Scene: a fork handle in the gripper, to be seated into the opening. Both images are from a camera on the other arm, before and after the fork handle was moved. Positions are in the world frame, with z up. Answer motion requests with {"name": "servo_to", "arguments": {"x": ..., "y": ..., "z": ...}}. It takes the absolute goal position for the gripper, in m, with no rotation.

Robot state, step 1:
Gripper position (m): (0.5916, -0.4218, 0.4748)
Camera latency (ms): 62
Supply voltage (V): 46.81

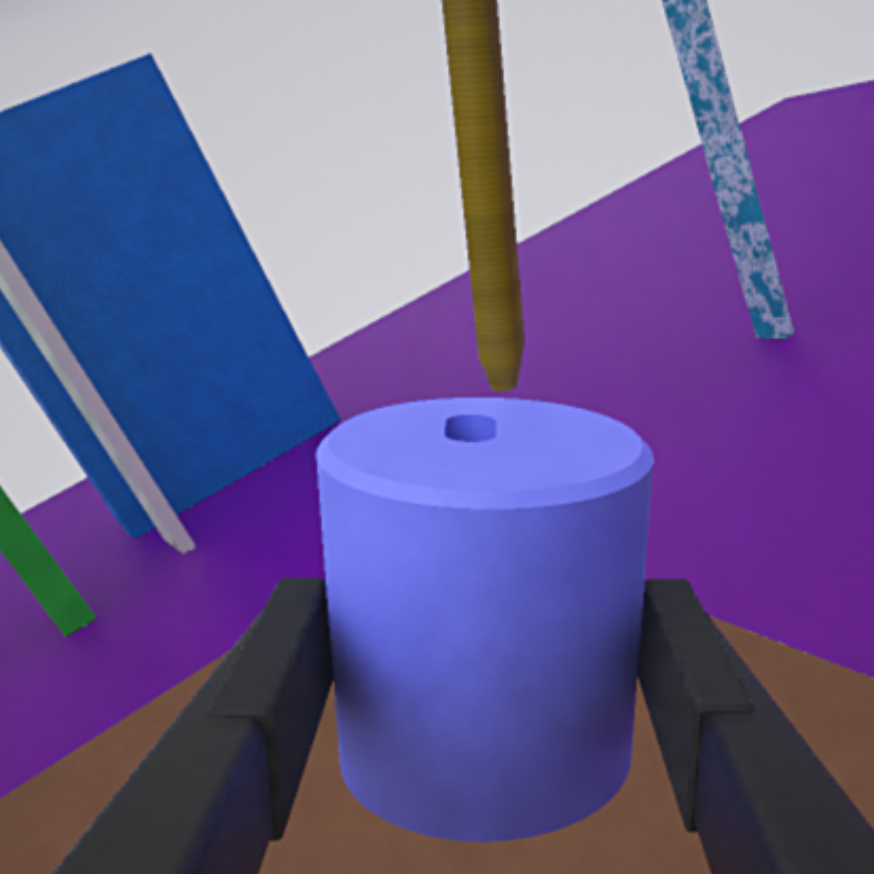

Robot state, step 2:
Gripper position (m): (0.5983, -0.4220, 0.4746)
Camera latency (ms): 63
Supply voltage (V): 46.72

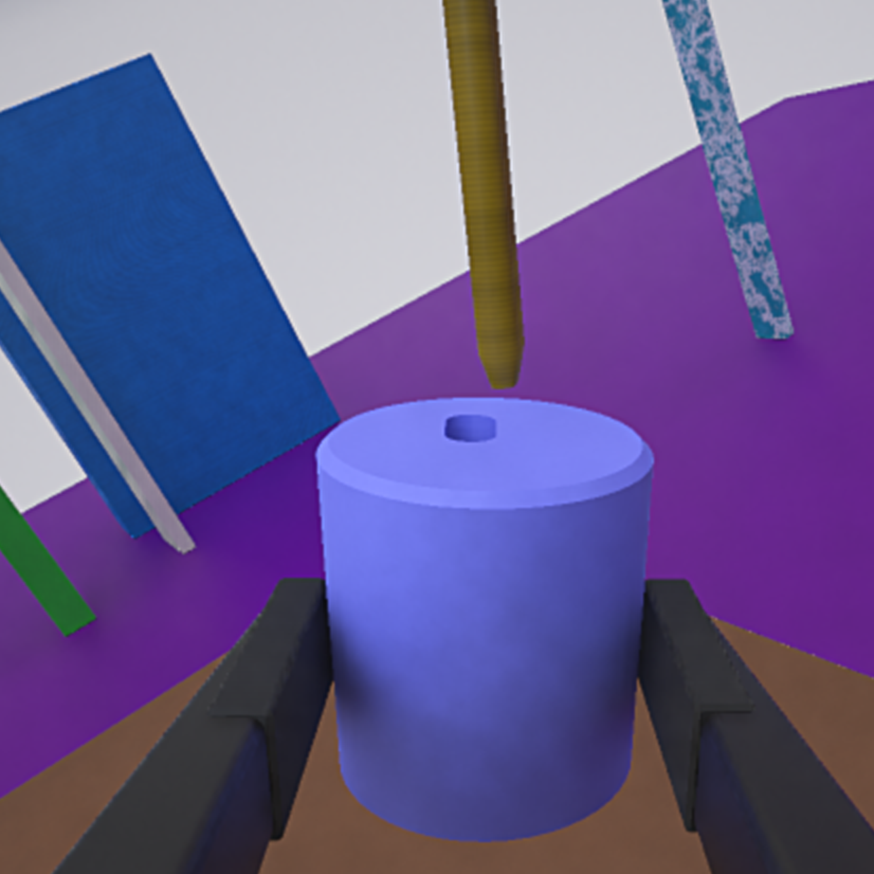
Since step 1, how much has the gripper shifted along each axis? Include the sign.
(0.0067, -0.0002, -0.0002)
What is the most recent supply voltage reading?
46.72 V
